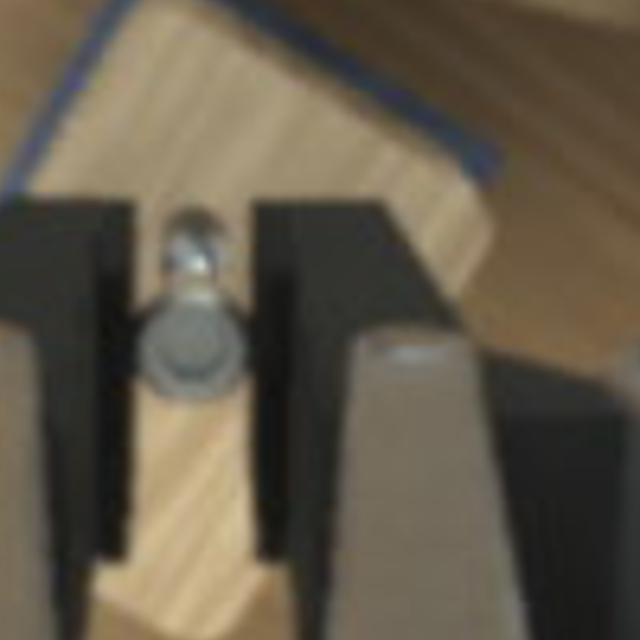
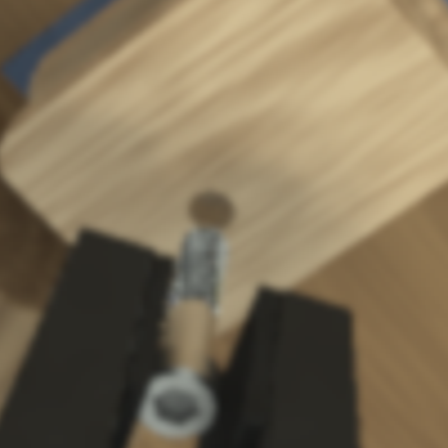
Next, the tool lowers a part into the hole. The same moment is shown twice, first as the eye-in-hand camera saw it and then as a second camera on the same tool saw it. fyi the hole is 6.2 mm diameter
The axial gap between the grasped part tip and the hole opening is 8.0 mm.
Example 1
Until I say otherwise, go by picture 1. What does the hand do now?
It's lined up and straight, so slide it straight in.
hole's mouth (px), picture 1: [193, 237]
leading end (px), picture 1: [193, 256]
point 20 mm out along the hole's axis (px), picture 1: [193, 289]
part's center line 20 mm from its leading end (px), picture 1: [193, 313]
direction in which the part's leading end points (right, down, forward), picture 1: [-0.03, -0.33, 0.95]
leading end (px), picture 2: [205, 245]
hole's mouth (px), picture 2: [211, 211]
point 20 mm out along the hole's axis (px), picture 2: [195, 299]
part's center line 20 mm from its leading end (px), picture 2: [187, 341]
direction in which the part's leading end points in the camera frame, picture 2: [0.00, -0.41, 0.91]
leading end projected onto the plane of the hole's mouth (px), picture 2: [211, 212]
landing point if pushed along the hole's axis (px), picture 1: [193, 236]
